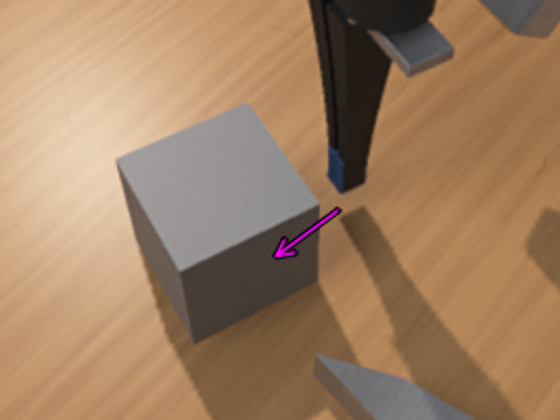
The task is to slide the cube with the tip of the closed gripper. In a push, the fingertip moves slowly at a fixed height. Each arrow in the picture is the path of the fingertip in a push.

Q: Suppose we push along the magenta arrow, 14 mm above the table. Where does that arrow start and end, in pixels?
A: From [337, 210] to [276, 256]

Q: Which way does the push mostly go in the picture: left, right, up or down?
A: left

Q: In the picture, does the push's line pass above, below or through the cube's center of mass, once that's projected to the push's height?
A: Below it

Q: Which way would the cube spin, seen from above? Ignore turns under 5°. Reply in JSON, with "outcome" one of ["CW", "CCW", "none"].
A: {"outcome": "CW"}
